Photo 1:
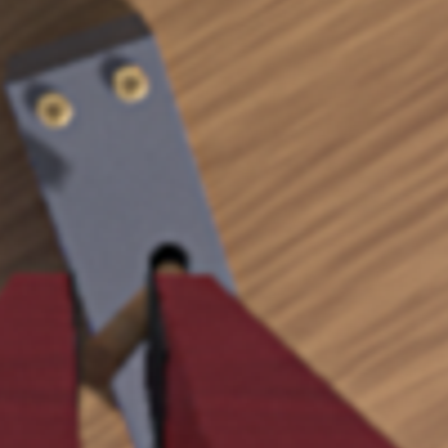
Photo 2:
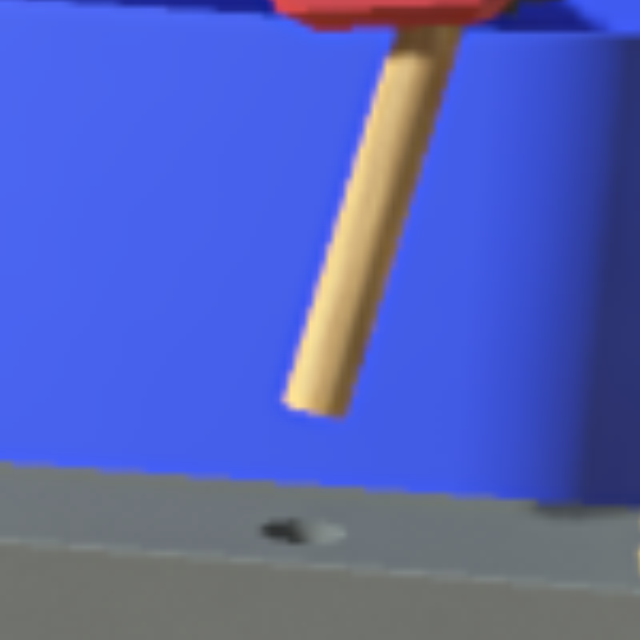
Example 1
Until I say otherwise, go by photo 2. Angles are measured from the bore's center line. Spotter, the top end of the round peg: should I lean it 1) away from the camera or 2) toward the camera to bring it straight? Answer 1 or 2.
2
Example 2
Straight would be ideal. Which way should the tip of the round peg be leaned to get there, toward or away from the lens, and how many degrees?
Away from the lens, 10.4°
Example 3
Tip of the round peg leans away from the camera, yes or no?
No
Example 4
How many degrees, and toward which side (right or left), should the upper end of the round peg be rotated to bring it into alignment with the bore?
12.6° to the left
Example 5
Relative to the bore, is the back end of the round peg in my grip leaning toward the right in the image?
Yes
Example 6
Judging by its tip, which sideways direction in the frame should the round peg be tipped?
Right
